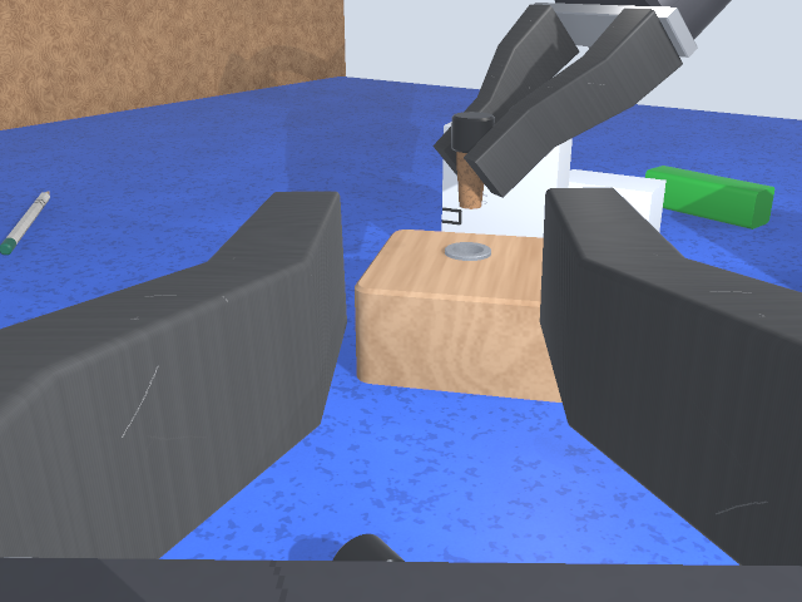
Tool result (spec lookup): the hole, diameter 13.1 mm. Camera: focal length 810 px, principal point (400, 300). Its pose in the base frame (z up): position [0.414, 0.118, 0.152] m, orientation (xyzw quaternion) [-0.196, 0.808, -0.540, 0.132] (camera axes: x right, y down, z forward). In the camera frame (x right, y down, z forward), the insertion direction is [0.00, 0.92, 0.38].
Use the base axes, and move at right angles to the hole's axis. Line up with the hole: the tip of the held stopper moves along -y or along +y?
+y
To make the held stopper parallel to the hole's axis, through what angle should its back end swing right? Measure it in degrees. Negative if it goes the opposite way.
0
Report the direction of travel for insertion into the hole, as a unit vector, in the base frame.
[0.00, 0.00, -1.00]
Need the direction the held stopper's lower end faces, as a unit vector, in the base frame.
[0.00, 0.00, -1.00]
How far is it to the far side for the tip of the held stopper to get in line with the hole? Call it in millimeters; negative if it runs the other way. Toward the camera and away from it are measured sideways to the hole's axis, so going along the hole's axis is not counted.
-7.4
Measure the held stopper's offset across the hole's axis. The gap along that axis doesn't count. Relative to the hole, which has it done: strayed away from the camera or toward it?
away
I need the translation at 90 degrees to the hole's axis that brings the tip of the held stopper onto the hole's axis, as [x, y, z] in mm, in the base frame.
[-2.5, 7.0, 0.0]
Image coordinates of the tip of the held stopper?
(470, 206)
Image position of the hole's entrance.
(468, 249)
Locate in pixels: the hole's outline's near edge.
(467, 254)
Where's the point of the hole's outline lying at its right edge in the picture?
(483, 249)
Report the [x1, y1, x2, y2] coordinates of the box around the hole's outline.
[452, 244, 483, 254]
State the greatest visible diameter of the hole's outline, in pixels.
31
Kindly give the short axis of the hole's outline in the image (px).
10
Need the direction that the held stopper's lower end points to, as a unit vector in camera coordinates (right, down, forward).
[0.00, 0.92, 0.38]
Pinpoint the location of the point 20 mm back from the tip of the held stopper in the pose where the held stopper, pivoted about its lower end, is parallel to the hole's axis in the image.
(471, 159)
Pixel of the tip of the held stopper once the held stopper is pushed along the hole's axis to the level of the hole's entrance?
(469, 243)
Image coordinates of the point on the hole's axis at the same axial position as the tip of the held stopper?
(469, 210)
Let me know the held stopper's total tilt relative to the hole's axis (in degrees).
0
